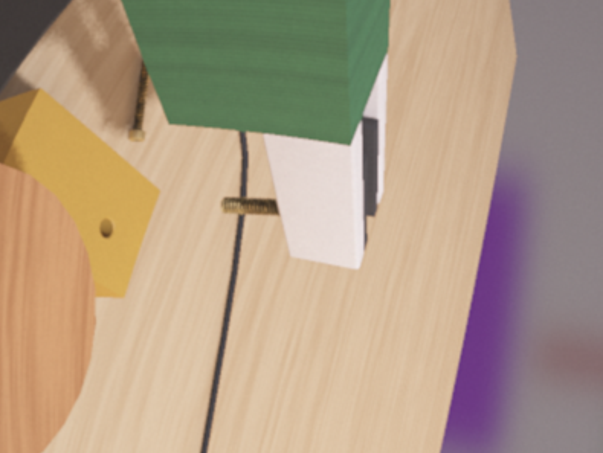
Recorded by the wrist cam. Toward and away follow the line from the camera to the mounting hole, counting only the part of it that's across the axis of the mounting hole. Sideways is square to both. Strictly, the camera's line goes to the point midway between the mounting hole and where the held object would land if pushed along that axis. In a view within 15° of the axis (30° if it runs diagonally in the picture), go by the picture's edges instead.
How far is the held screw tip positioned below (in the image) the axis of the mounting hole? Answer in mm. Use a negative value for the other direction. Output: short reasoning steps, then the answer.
Tip at (224, 205), mounting hole at (107, 227)
Gap along the axis ≈ 31.9 mm
Pushed straight in, it lands at (93, 213)
Its miss has a component of 15.3 px toward the top of the picture
Scale that way ≈ 4.94 px/mm
Offset = 15.3 / 4.94 = 3.1 mm
Final answer: -3.1

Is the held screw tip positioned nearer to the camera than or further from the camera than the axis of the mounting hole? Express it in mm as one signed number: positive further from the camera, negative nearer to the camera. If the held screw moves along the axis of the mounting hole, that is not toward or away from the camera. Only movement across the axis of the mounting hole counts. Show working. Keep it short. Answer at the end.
Tip at (224, 205), mounting hole at (107, 227)
Gap along the axis ≈ 31.9 mm
Pushed straight in, it lands at (93, 213)
Its miss has a component of 13.6 px nearer to the camera
Scale that way ≈ 3.51 px/mm
Offset = 13.6 / 3.51 = 3.9 mm
Final answer: -3.9

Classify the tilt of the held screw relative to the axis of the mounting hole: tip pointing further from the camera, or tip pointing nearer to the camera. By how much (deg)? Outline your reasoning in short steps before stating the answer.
Tip at (224, 205)
10 mm back along its center line: (276, 207)
If it were straight, that would be at (276, 203)
The difference has a component of 1.1 px further from the camera
At about 3.08 px/mm, that's 1.1 / 3.08 = 0.4 mm
Its tail end leans asin(0.4 / 10) = 2° that way, so its tip points nearer to the camera
Final answer: 2 degrees nearer

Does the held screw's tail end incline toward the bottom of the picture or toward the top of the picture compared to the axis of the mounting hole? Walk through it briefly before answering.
Tip at (224, 205)
10 mm back along its center line: (276, 207)
If it were straight, that would be at (276, 203)
The difference has a component of 3.5 px toward the bottom of the picture
At about 6.1 px/mm, that's 3.5 / 6.1 = 0.6 mm
Its tail end leans asin(0.6 / 10) = 3° that way, so its tip points toward the top of the picture
Final answer: down
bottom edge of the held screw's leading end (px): (224, 213)
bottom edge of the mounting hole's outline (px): (107, 237)
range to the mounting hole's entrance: 12.8 cm
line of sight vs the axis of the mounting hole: 45 degrees
